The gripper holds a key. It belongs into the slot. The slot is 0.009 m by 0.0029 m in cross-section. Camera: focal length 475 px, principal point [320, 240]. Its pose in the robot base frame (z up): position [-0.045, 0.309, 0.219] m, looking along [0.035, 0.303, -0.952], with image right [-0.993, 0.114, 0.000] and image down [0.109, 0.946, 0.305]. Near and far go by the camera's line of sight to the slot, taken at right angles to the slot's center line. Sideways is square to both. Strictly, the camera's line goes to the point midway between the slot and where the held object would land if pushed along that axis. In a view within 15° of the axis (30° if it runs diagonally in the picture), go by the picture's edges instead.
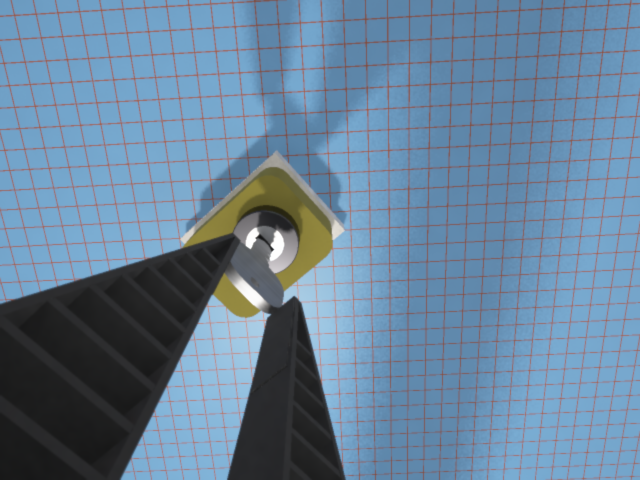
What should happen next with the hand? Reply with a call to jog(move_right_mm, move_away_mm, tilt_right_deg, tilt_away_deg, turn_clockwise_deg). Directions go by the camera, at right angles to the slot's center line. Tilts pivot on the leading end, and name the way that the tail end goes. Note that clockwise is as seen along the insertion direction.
jog(0.1, 0.1, 0, 0, 0)
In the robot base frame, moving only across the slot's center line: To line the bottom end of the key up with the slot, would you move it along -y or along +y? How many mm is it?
+y, 0.1 mm
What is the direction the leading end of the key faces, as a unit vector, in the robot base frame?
[0.00, -0.01, -1.00]
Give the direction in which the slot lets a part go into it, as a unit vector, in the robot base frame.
[0.00, 0.00, -1.00]
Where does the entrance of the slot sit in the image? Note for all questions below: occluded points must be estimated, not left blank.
[264, 243]
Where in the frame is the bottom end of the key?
[264, 245]
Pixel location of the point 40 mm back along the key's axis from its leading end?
[250, 287]
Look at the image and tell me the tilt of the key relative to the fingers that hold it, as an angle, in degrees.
0.4°
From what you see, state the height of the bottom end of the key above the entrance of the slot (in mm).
2.8 mm
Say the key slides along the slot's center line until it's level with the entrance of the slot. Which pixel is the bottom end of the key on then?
[264, 243]
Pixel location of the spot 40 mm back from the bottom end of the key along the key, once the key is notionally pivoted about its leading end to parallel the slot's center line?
[249, 286]
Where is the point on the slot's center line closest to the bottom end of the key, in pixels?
[264, 246]
